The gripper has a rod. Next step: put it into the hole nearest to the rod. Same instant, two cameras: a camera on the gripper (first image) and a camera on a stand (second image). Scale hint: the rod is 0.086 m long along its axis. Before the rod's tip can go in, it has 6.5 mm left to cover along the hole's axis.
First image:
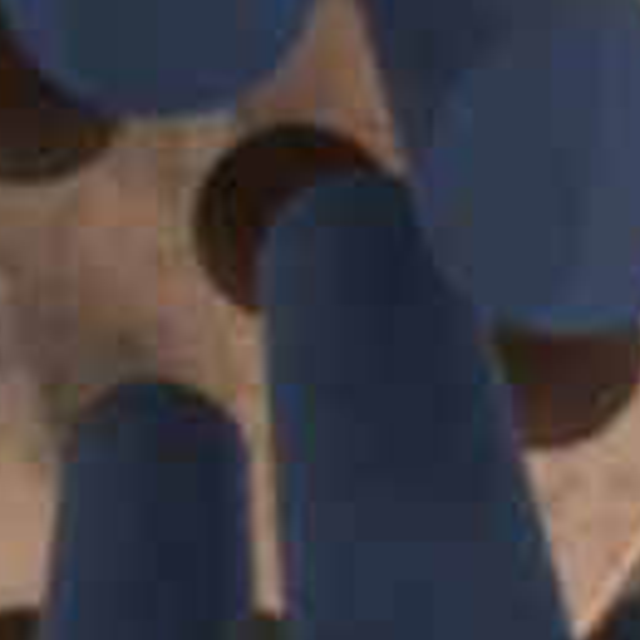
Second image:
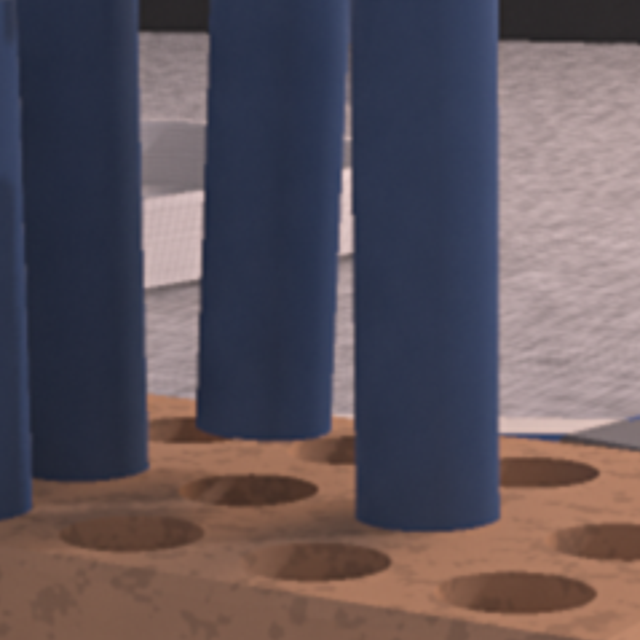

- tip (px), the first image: (362, 270)
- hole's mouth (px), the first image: (294, 226)
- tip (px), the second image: (262, 426)
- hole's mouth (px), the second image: (248, 490)
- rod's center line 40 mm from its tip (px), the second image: (276, 87)
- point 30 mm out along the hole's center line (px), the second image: (243, 235)
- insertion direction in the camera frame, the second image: [0.04, 0.98, 0.19]
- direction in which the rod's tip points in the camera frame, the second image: [-0.01, 0.98, 0.20]
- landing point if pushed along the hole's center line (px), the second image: (263, 480)
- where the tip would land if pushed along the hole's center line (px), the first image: (356, 243)
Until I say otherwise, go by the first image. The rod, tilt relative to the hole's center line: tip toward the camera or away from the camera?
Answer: toward
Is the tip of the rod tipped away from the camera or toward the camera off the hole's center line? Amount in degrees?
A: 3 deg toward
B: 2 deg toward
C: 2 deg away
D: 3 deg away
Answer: A
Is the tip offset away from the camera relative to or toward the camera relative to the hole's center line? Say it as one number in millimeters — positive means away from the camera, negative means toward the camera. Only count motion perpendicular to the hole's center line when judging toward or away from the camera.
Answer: 2
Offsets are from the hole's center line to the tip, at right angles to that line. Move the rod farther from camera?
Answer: No
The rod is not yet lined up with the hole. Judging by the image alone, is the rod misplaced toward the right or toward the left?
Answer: Toward the right
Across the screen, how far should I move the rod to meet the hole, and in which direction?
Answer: 5 mm to the left
